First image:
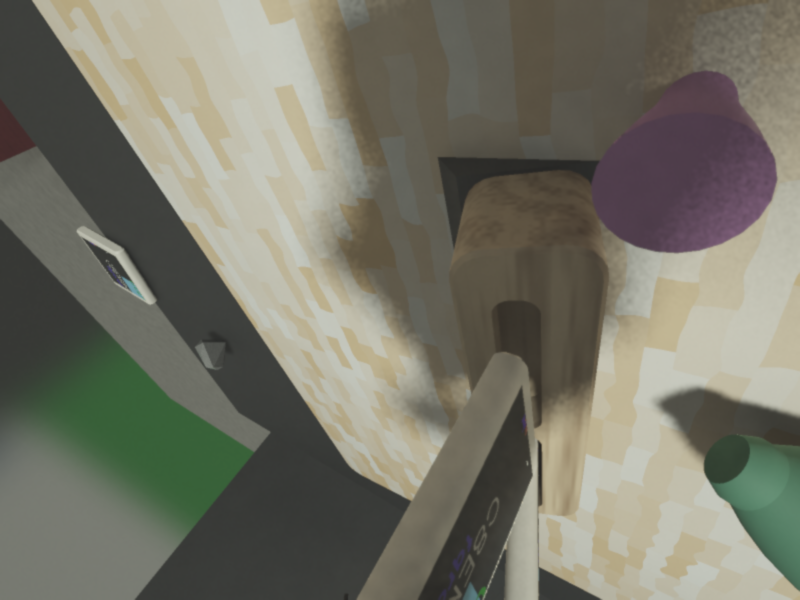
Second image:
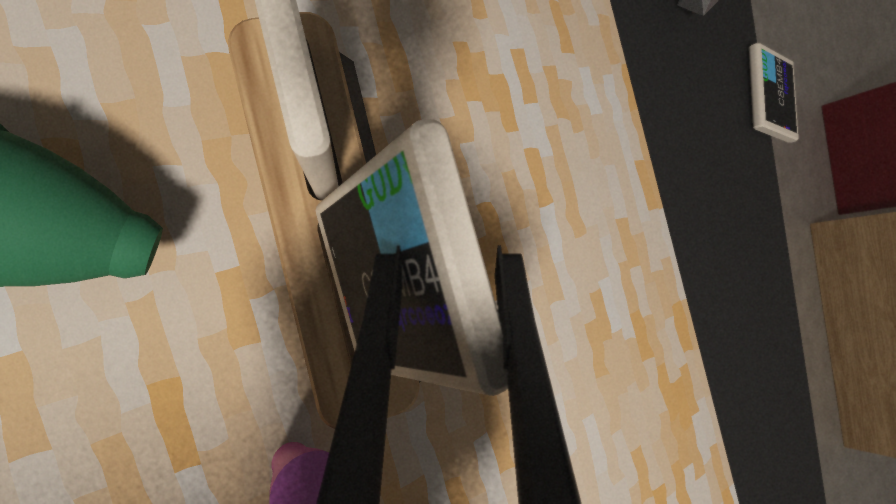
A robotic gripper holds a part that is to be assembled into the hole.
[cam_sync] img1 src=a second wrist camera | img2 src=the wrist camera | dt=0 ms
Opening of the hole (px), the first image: (519, 374)
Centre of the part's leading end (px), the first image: (519, 414)
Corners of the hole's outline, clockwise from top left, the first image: (489, 300), (541, 300), (542, 430), (504, 427)
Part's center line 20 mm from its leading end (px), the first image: (488, 481)
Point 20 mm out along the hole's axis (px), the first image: (517, 441)
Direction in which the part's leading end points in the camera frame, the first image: [0.53, -0.67, 0.53]
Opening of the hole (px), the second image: (352, 296)
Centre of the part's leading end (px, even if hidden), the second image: (348, 284)
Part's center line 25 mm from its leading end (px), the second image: (378, 277)
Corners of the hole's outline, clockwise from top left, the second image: (314, 216), (349, 209), (389, 373), (355, 383)
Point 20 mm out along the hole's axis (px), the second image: (351, 299)
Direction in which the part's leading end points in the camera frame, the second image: [-0.51, 0.14, 0.85]
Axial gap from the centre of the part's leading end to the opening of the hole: 10 mm
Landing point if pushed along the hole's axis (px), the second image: (348, 283)
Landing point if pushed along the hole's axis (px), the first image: (520, 384)
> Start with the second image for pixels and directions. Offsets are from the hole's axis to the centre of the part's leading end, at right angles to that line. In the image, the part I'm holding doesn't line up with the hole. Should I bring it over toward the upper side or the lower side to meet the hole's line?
lower
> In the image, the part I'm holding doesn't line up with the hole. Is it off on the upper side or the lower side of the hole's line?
upper
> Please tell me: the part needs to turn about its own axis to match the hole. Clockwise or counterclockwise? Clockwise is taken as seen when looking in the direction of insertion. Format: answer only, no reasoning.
Clockwise
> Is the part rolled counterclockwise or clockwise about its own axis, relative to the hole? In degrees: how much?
Counterclockwise, 2°
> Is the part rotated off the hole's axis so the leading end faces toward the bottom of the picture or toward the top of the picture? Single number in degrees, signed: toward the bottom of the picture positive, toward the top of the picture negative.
6
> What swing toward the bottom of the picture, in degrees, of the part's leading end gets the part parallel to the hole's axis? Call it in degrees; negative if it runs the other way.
-6
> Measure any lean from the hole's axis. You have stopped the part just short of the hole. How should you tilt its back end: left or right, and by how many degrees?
Left, 19°
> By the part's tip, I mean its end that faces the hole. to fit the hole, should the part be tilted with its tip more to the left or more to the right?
right
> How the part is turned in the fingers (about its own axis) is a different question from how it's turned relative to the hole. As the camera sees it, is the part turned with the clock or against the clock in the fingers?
against
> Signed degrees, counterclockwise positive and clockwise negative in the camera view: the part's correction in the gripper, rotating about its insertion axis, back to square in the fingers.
-18°
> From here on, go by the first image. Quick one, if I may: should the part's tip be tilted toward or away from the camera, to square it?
Away
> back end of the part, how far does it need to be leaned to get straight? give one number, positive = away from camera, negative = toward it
-3°
